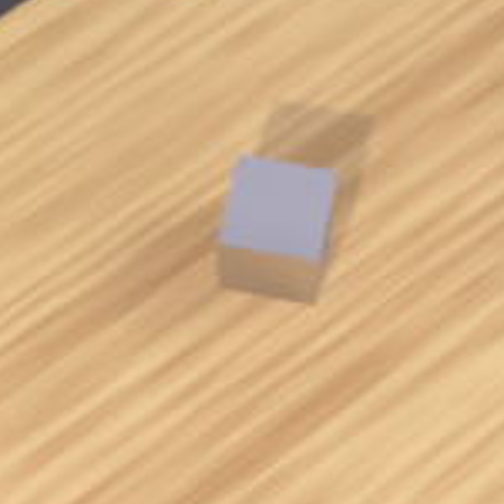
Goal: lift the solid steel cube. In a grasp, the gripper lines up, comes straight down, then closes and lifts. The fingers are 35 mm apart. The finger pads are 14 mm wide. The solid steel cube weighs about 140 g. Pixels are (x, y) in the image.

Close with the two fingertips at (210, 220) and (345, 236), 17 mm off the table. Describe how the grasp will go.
It's held firmly, and lifts cleanly.
